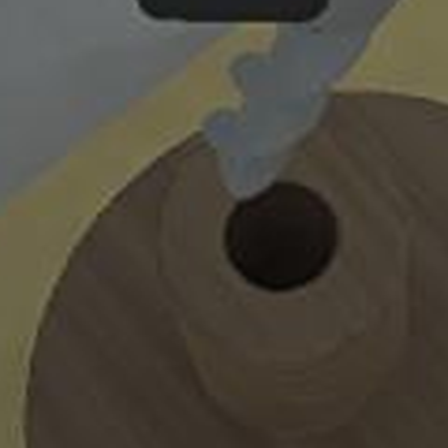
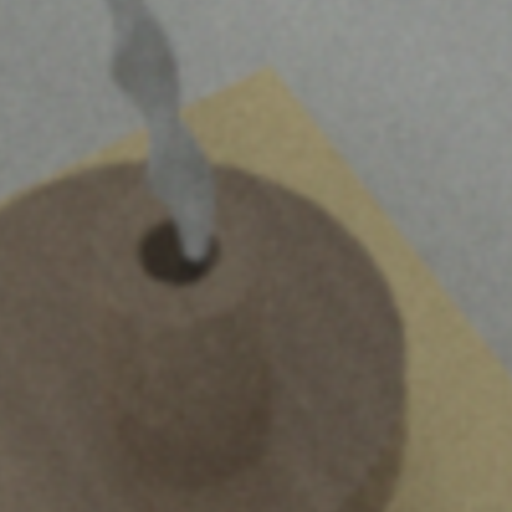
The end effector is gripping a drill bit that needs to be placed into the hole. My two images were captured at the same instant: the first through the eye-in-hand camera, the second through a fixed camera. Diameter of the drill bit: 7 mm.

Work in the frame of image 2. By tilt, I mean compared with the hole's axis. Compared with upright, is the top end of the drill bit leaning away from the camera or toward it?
away
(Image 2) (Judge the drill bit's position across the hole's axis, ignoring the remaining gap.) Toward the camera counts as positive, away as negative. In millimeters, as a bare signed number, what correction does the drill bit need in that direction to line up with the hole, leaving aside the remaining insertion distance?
-4.3
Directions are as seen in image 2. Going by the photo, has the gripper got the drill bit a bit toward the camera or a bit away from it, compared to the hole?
A bit toward the camera, 4.3 mm.
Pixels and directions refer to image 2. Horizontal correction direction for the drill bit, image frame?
left
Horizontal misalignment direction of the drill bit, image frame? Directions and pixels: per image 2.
right
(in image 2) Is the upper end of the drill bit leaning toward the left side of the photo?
Yes
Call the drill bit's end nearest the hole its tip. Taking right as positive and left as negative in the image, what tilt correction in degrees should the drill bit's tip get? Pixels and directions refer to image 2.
-9°
